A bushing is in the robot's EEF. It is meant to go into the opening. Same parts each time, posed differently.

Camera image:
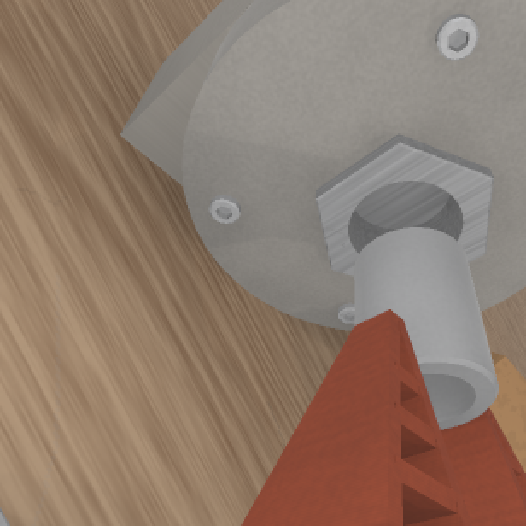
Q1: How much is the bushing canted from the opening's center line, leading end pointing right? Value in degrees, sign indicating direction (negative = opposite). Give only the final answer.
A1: 0
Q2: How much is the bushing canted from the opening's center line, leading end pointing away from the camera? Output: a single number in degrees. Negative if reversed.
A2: 0
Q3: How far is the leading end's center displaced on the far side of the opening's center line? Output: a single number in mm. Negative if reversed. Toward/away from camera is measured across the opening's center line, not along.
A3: -0.2
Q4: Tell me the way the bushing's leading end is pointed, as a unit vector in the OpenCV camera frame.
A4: [0.01, -0.74, 0.67]

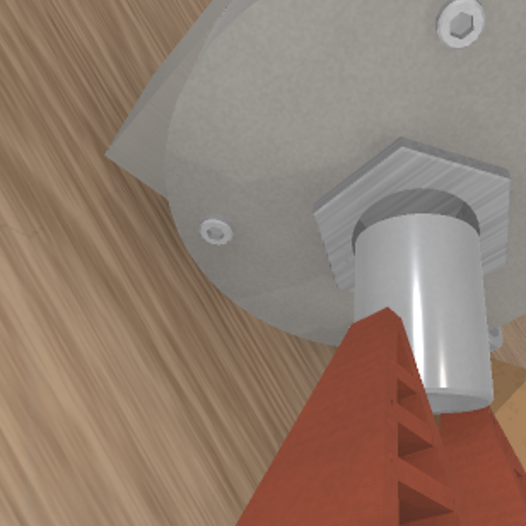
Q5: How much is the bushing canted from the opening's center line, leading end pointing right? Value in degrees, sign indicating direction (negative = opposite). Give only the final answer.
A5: 5
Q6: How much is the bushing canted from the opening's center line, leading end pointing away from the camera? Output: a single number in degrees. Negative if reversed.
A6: -20
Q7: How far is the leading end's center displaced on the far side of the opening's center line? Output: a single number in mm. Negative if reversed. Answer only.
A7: -2.7
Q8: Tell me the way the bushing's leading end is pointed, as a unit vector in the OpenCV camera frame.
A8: [0.02, -0.93, 0.36]

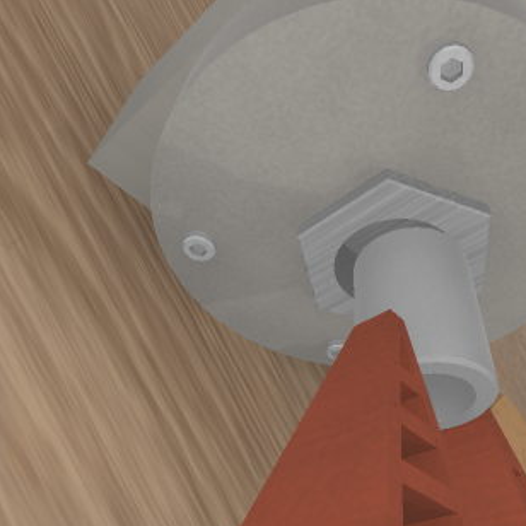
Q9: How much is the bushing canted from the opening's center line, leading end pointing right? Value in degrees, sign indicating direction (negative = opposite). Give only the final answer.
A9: 0
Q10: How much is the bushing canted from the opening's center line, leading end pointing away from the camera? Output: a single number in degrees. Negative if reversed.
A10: 0
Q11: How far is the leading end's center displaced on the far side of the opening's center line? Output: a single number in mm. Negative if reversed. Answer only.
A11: 0.8
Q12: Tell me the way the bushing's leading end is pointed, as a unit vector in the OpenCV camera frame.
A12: [0.01, -0.74, 0.67]

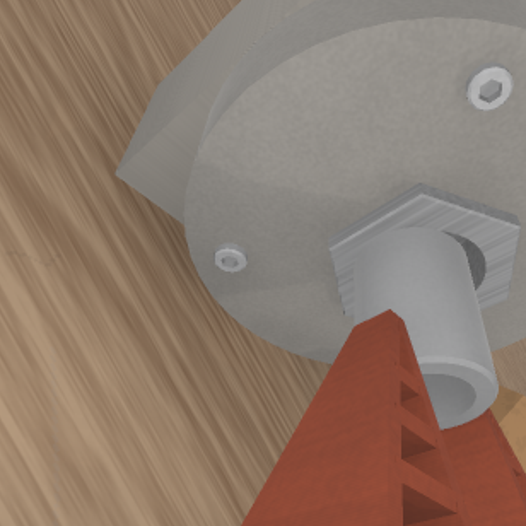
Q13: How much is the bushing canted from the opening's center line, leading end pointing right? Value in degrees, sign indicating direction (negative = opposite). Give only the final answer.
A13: 1
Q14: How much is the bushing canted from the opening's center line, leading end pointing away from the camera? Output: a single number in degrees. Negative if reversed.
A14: 2
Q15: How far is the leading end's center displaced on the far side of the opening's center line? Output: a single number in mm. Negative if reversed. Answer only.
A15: -2.7
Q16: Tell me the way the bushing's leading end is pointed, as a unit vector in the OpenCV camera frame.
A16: [0.01, -0.74, 0.67]
